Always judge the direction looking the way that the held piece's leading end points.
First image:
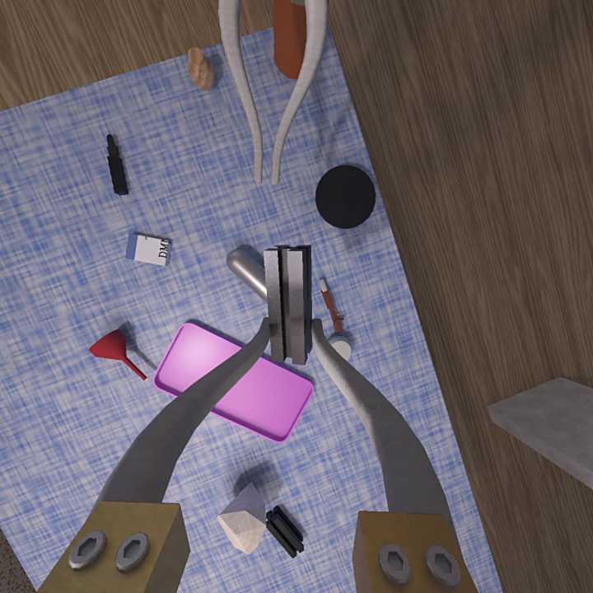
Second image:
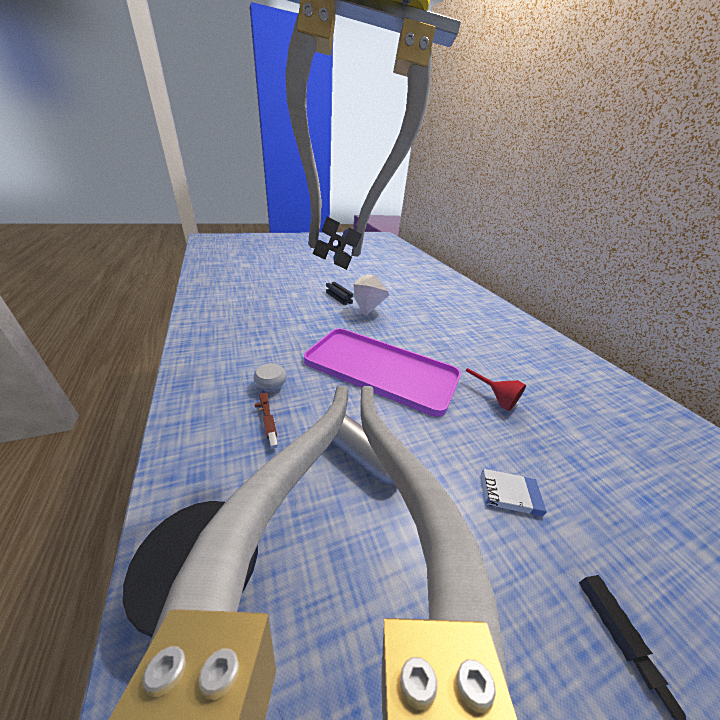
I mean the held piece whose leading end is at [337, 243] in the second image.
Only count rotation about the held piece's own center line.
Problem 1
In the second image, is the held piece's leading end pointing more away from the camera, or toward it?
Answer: toward
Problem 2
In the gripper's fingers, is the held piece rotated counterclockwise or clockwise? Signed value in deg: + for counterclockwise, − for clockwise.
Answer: 14.1
